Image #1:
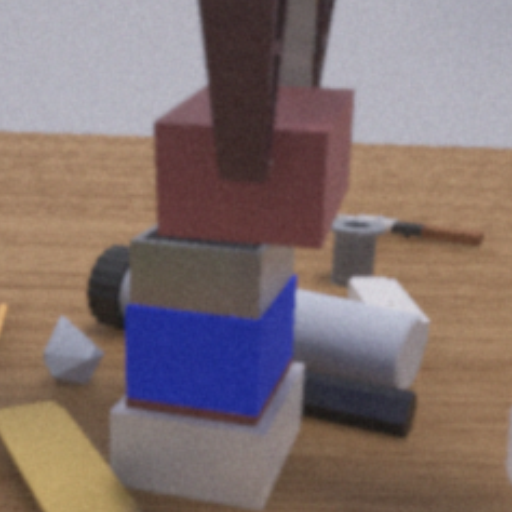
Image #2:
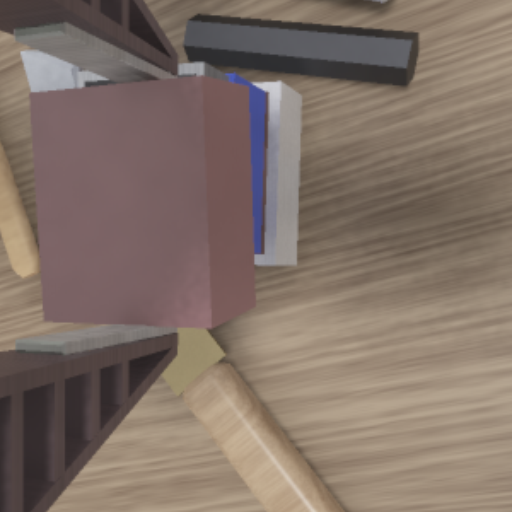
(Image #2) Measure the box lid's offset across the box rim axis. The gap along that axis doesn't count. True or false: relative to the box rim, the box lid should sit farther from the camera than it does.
True

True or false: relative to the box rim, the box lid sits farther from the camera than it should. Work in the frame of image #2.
False

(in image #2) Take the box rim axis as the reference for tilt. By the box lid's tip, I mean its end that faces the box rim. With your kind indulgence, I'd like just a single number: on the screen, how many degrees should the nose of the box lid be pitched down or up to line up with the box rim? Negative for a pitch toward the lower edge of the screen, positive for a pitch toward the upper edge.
-6.3°

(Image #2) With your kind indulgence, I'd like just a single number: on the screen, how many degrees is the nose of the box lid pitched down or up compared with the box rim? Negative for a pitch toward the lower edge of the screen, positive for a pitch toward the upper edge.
+6.3°

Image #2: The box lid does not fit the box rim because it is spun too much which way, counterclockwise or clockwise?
counterclockwise

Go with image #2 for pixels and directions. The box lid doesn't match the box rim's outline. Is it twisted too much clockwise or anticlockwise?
anticlockwise

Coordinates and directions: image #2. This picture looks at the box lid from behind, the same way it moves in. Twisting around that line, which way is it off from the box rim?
Counterclockwise.

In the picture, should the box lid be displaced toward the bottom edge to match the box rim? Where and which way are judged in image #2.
No

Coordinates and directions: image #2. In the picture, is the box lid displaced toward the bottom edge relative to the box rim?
Yes
